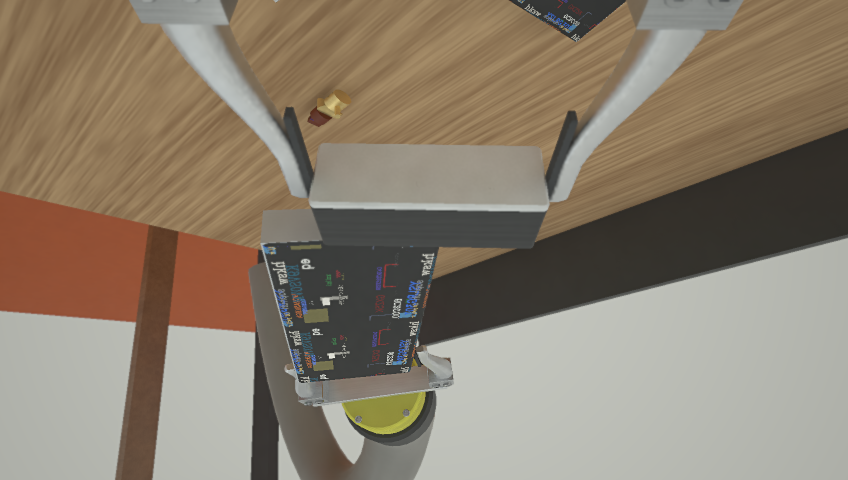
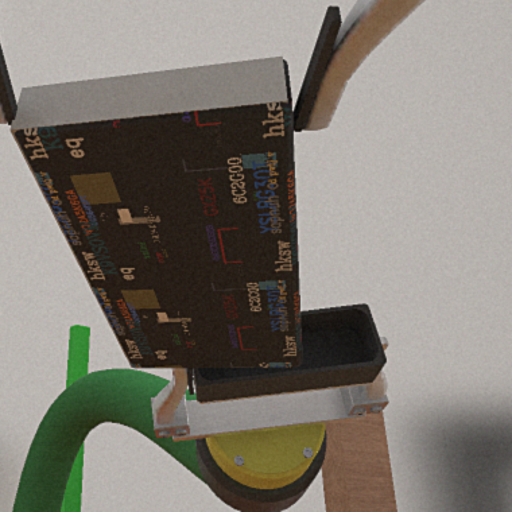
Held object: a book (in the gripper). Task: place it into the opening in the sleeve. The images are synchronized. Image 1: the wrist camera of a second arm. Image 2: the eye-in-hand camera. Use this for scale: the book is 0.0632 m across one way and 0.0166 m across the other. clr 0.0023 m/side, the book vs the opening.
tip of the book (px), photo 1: [353, 222]
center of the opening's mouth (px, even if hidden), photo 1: [428, 216]
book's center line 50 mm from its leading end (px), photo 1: [354, 294]
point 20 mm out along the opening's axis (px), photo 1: [427, 245]
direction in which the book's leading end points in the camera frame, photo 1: [0.11, -0.61, -0.78]
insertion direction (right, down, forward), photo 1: [0.00, -0.53, -0.85]
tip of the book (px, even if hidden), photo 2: [214, 348]
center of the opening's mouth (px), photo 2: [284, 343]
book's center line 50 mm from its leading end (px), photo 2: [195, 277]
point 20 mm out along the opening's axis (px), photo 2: [289, 323]
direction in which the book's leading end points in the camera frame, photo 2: [0.23, 0.64, 0.73]
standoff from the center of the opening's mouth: 4.8 mm
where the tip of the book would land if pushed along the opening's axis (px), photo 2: [214, 352]
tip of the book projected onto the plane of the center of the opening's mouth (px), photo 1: [352, 215]
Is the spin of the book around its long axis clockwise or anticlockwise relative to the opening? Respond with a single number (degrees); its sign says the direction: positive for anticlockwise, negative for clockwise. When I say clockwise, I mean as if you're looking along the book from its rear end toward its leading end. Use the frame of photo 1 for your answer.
-9.1
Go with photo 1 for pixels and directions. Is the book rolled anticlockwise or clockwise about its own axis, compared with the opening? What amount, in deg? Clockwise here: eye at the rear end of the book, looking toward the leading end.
clockwise, 9.1°
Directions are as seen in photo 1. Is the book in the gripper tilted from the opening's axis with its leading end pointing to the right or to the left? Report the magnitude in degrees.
right, 7.1°
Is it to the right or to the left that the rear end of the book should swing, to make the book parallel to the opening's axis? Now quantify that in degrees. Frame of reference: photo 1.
right, 7.1°
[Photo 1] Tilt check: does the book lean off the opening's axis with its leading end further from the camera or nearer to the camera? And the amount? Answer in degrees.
further, 5.4°
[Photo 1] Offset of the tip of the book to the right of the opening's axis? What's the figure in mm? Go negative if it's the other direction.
-26.4
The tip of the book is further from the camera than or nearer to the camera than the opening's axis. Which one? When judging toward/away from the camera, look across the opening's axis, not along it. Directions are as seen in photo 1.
further
